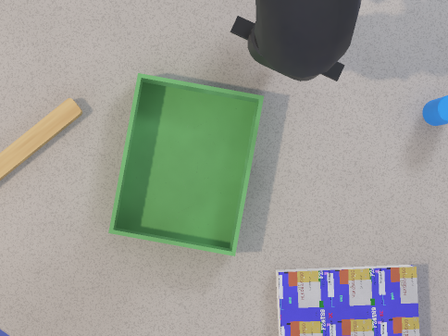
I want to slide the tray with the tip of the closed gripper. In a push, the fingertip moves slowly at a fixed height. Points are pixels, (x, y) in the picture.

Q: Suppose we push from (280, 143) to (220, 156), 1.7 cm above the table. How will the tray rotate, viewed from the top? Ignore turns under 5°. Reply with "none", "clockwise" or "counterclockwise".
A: none
